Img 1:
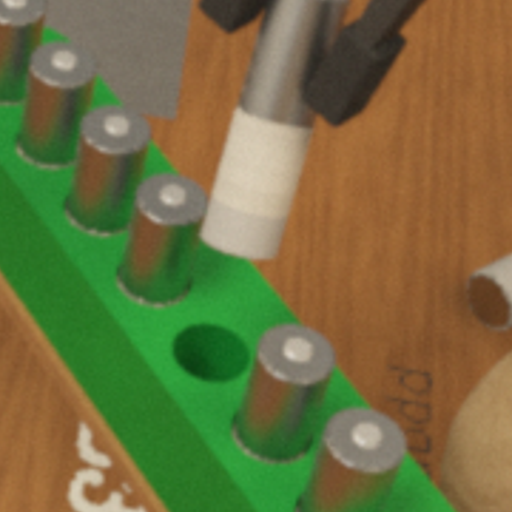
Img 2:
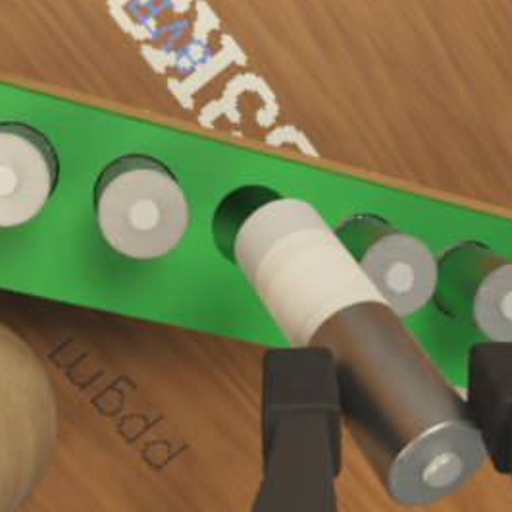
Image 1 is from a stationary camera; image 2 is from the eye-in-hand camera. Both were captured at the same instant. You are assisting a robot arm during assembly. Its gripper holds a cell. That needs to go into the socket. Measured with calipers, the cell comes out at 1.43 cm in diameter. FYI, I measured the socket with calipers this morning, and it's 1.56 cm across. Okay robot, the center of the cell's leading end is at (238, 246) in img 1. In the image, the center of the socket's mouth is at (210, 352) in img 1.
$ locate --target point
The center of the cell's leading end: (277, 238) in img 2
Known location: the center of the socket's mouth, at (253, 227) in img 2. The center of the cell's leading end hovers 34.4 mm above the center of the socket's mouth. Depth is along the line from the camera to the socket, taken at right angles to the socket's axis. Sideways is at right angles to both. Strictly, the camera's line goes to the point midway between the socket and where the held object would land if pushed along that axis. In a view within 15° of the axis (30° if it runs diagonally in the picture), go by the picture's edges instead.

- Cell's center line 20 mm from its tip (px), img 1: (266, 145)
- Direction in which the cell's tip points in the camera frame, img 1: [-0.19, 0.93, 0.31]
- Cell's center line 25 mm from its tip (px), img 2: (349, 338)
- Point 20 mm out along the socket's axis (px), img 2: (271, 243)
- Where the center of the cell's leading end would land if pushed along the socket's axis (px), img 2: (245, 210)
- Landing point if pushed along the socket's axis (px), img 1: (206, 364)
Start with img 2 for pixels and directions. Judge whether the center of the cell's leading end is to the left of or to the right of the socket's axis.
Left
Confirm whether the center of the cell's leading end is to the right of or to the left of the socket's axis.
Left
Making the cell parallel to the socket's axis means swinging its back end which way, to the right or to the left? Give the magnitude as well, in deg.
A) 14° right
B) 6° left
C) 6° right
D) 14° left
D
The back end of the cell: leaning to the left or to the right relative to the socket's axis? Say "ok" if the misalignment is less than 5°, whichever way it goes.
Right
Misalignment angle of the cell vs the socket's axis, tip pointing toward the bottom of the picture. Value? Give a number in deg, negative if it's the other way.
-25
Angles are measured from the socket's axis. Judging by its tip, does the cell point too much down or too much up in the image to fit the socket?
up
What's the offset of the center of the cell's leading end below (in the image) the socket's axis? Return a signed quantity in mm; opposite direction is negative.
-3.0
